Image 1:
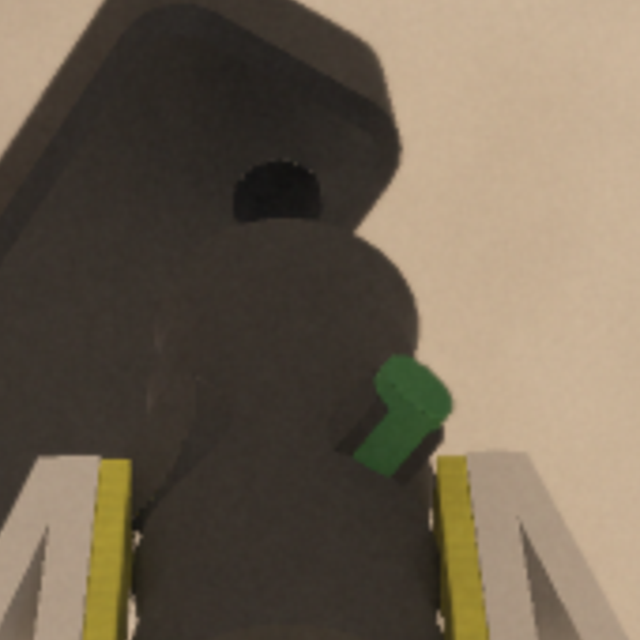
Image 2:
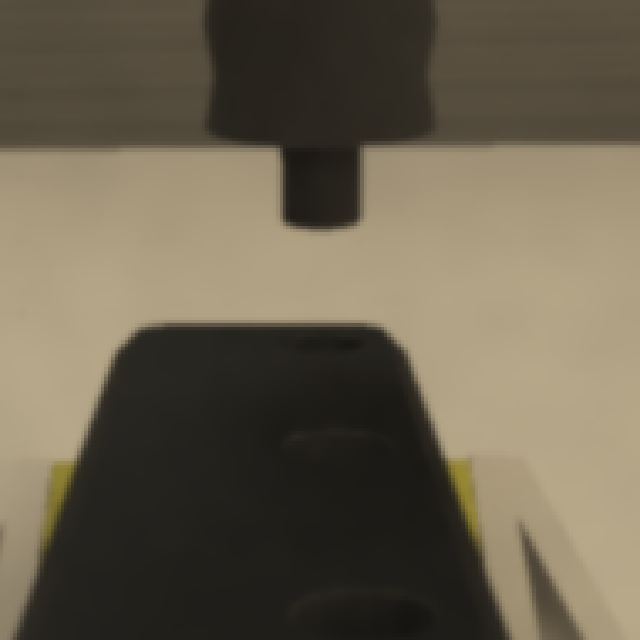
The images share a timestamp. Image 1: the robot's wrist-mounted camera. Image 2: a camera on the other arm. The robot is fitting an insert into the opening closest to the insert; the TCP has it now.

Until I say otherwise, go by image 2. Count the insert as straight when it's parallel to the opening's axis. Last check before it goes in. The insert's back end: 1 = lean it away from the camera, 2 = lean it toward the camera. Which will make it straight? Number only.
1
